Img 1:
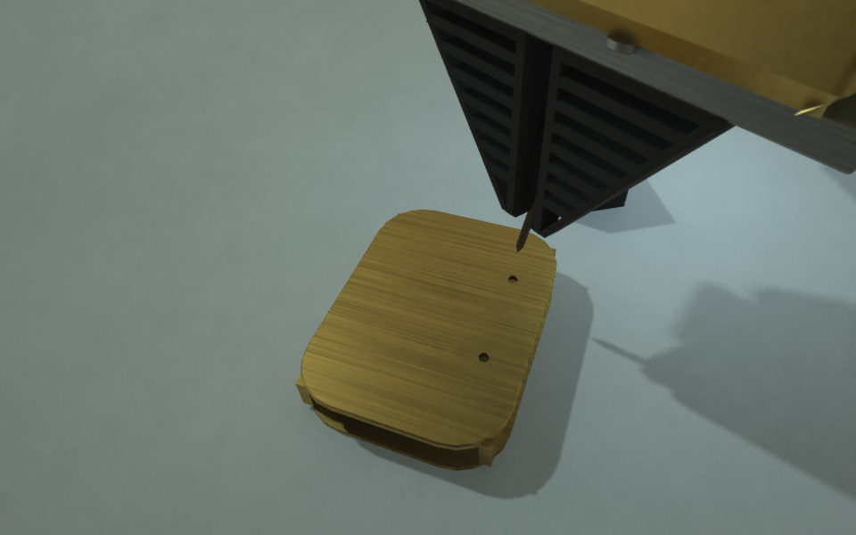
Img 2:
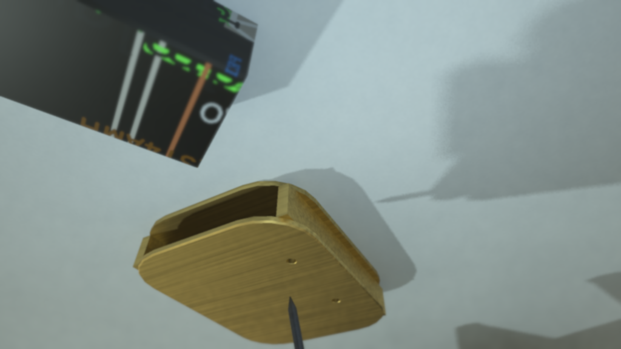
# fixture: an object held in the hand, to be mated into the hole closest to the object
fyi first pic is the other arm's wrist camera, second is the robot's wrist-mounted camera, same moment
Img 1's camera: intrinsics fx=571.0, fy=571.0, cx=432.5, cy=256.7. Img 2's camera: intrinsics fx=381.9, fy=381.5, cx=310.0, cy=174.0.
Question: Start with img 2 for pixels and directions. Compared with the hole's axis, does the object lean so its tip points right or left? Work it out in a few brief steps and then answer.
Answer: Tip at [290, 296]
10 mm back along its center line: [297, 338]
If it were straight, that would be at [288, 339]
The difference has a component of 9.2 px right
At about 4.51 px/mm, that's 9.2 / 4.51 = 2.0 mm
Its back end leans asin(2.0 / 10) = 12° that way, so its tip points left
=> Left

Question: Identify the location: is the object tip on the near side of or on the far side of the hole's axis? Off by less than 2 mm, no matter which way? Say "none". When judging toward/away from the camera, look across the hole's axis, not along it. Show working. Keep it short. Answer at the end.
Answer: Img 2: tip at [290, 296], hole at [291, 261]
Img 1: tip at [517, 251], hole at [512, 279]
Let g be the gap along the axis, d the offset away from img 2's camera, and s the offset to the right in img 2
s ≈ 0.0 mm
In img 2 it looks 8.3 mm out along the axis: 0.86 g + 0.51 d = 8.3
In img 1 it looks 7.1 mm out along the axis: 0.65 g - 0.55 d - 0.52 s = 7.1
Solving: g = 10.2 mm, d = -0.9 mm
=> none
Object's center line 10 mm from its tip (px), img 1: [526, 228]
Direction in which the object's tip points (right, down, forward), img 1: [-0.08, 0.56, 0.83]
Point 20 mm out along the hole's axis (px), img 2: [288, 340]
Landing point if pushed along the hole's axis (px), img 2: [291, 259]
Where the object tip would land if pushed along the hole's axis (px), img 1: [515, 277]

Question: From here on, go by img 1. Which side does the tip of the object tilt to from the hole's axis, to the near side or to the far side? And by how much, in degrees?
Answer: 8 degrees to the far side

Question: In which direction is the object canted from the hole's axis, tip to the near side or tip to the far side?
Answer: Far side
